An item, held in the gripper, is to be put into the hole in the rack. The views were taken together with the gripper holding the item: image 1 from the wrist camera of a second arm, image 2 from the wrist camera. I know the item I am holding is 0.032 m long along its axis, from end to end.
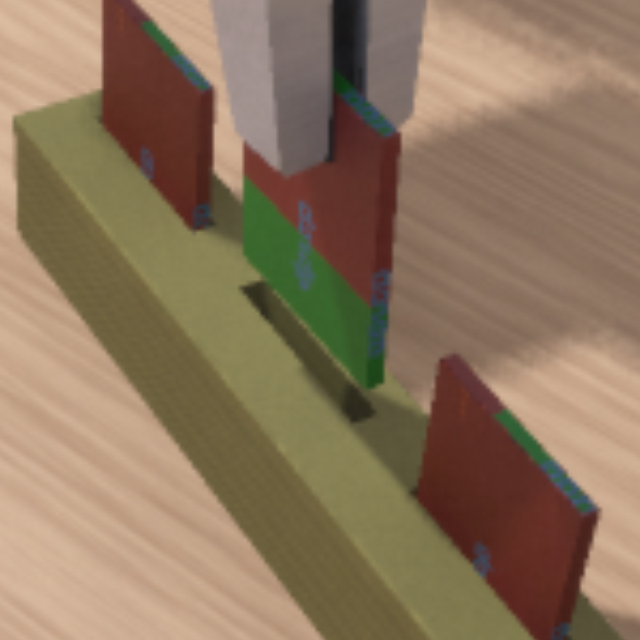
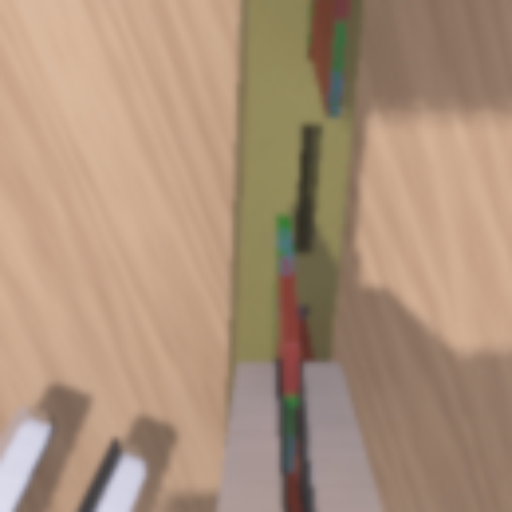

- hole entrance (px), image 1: (306, 349)
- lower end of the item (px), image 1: (311, 319)
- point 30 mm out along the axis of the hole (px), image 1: (328, 129)
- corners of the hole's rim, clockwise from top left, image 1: (238, 287), (263, 279), (379, 414), (353, 424)
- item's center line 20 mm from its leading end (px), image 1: (316, 168)
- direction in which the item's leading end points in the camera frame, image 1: [0.03, 0.63, 0.78]
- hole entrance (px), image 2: (307, 191)
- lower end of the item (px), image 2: (281, 275)
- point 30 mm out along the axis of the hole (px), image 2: (331, 301)
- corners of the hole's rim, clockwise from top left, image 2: (302, 124), (322, 124), (312, 253), (293, 253)
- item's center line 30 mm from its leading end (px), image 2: (289, 401)
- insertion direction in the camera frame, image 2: [-0.07, -0.56, 0.82]
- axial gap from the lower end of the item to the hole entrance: 13 mm
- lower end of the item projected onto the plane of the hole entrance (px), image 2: (273, 230)
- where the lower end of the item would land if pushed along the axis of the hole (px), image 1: (302, 407)
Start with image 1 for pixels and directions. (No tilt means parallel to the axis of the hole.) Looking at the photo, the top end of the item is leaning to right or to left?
left
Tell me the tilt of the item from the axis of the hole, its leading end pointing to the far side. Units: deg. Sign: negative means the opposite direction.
2
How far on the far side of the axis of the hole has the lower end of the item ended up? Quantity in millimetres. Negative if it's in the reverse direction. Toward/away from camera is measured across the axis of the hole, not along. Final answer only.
-9
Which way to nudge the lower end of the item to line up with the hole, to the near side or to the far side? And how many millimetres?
far side, 9 mm
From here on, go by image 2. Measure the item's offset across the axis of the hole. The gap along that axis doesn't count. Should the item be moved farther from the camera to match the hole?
No
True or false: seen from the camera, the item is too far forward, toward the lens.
False
